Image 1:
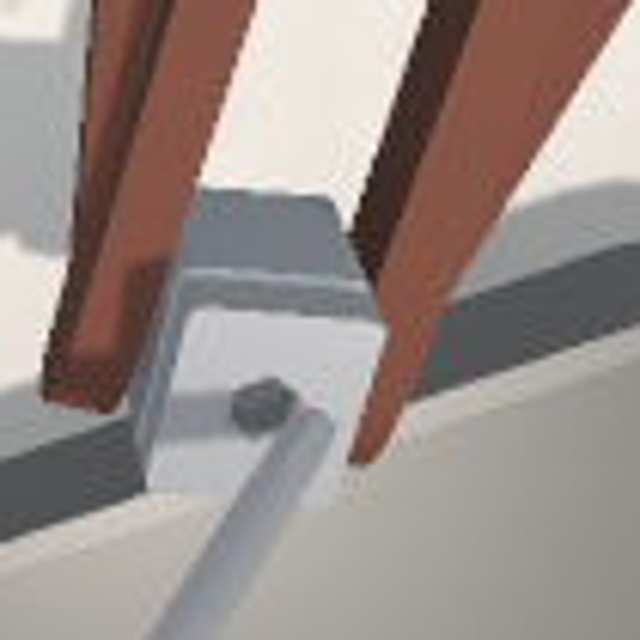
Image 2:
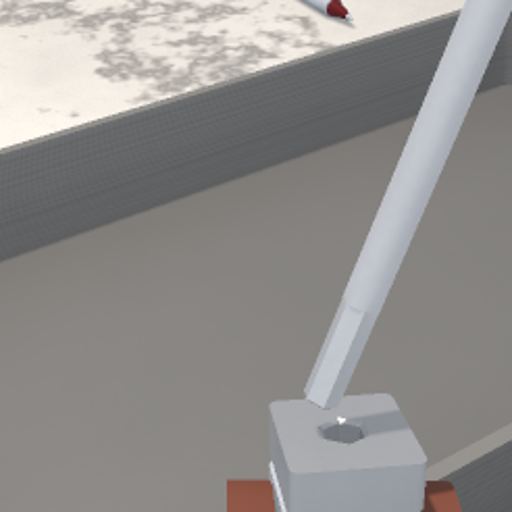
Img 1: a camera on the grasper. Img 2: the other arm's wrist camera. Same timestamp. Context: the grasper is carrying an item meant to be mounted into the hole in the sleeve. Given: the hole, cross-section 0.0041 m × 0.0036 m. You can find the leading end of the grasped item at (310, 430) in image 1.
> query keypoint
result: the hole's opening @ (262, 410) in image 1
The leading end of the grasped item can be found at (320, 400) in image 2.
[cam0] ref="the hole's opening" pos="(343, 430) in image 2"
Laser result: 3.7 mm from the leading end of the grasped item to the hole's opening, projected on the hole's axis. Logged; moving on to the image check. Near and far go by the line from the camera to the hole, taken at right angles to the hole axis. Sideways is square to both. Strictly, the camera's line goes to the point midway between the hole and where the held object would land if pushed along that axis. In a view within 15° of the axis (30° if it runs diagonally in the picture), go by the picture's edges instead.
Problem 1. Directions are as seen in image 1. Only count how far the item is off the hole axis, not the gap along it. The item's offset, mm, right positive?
2 mm
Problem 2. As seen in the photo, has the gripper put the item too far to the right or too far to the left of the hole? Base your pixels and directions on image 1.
It has put it too far to the right.
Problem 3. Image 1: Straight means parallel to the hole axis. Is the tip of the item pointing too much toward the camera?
No
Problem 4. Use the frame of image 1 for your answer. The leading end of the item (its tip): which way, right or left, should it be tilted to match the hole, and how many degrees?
Left, 18°
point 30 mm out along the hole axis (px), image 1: (327, 629)
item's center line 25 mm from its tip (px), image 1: (214, 588)
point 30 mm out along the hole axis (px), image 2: (355, 108)
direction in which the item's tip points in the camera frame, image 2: [-0.32, 0.87, 0.37]
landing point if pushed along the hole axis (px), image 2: (319, 435)
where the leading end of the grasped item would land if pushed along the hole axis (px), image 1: (302, 406)
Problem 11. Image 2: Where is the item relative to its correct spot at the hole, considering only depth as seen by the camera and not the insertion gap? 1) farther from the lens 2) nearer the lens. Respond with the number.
2
